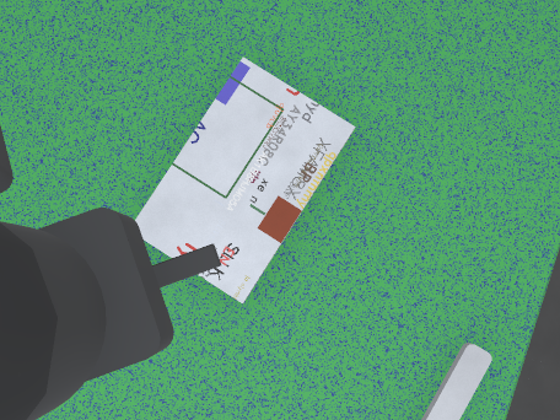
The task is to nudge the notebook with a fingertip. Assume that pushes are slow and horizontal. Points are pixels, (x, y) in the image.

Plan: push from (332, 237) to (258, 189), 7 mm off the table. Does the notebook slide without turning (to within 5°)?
Yes

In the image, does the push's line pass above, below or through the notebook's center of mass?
Through it

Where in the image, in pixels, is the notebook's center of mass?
(243, 179)

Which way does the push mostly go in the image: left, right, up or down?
left
